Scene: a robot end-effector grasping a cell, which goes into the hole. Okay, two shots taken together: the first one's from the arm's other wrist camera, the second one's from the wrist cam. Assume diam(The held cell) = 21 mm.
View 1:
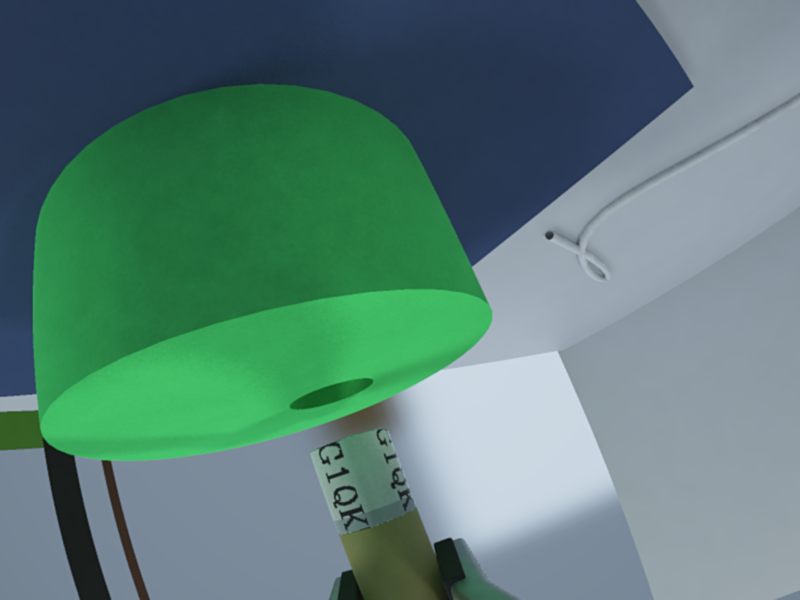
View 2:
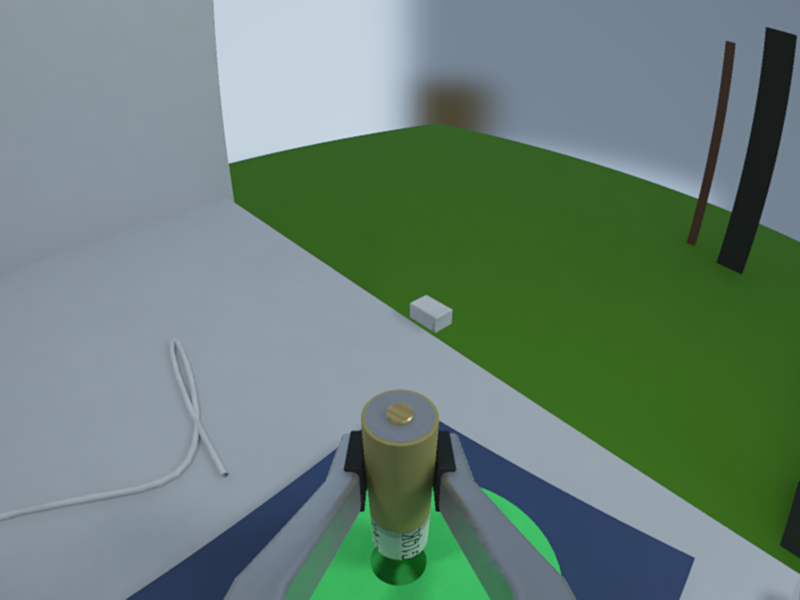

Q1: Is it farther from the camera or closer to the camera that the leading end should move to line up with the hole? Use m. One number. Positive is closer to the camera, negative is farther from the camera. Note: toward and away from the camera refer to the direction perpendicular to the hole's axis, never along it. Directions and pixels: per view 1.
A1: 0.005
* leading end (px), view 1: [348, 440]
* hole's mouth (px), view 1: [331, 394]
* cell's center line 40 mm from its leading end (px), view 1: [402, 582]
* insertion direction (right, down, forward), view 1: [-0.34, -0.88, 0.34]
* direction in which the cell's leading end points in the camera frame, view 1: [-0.34, -0.88, 0.34]
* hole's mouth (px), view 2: [398, 560]
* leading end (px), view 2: [400, 536]
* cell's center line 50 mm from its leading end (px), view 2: [400, 460]
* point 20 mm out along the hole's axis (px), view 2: [398, 538]
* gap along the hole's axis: 0.012 m
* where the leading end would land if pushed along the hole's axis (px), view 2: [400, 549]
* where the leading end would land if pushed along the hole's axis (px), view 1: [334, 398]
